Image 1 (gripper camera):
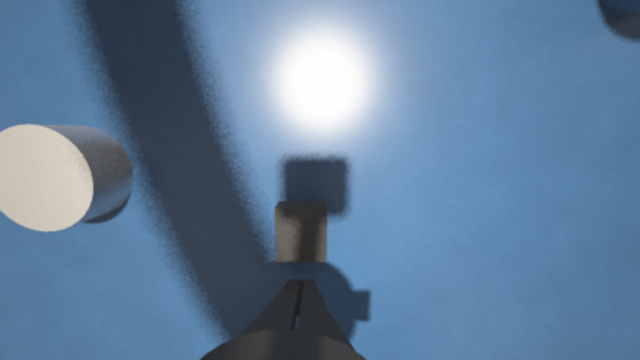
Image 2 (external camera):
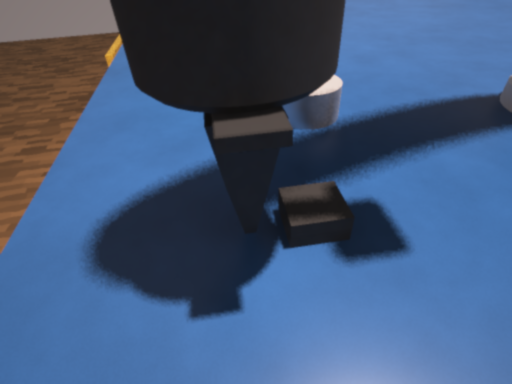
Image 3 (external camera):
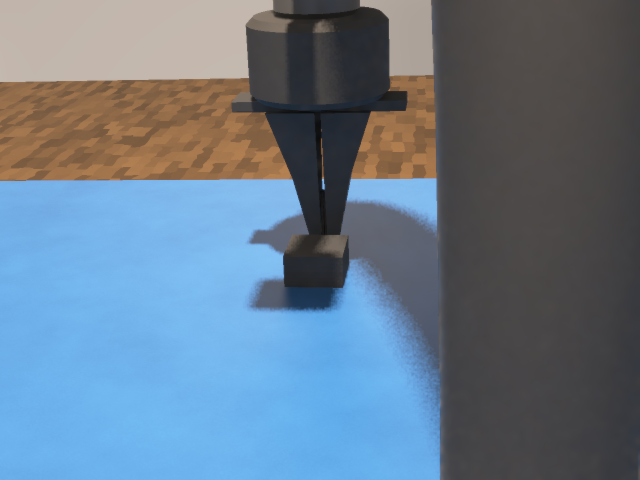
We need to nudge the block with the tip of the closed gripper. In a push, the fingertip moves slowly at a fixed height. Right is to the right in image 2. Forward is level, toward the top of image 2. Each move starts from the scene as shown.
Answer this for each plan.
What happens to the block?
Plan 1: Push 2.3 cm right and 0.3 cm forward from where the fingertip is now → It slides along with almost no turn.
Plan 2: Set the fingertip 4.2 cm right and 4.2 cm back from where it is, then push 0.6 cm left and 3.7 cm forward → It slides along with almost no turn.
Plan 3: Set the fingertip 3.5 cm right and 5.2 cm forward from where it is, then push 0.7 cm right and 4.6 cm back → It slides, and turns clockwise by about 20° (seen from above).
